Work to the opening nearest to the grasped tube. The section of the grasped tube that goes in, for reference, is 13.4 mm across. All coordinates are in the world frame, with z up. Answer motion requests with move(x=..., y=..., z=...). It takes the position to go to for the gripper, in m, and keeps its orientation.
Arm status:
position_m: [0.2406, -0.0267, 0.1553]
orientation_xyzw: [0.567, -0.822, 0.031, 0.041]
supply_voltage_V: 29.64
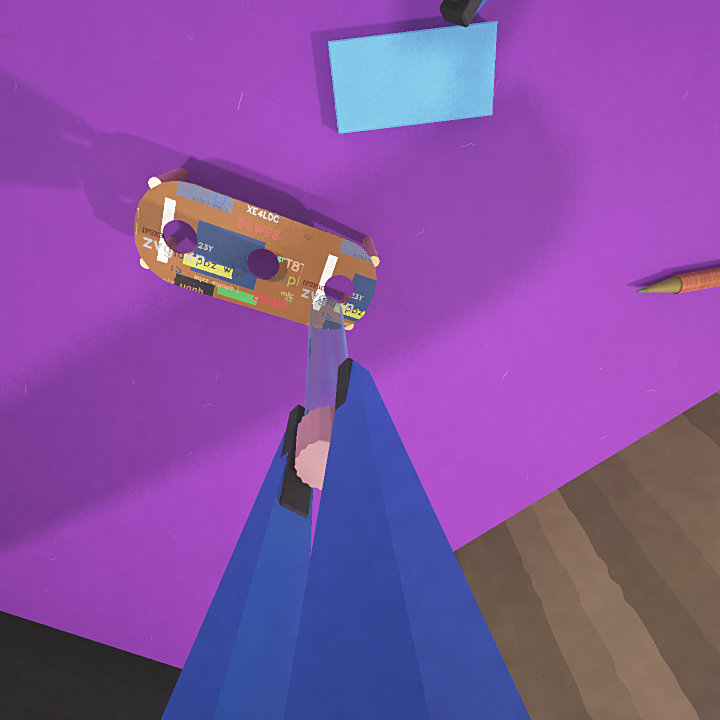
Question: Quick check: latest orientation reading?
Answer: [0.567, -0.822, 0.031, 0.041]
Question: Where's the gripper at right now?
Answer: [0.2406, -0.0267, 0.1553]
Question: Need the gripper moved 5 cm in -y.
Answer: move(x=0.2406, y=-0.0767, z=0.1553)
